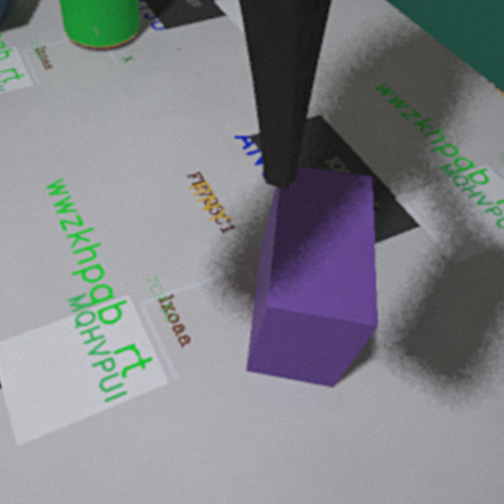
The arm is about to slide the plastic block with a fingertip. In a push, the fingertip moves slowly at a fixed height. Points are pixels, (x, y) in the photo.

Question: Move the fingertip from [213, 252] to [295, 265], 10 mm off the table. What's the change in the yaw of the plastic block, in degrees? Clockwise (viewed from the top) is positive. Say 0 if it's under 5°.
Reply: 25
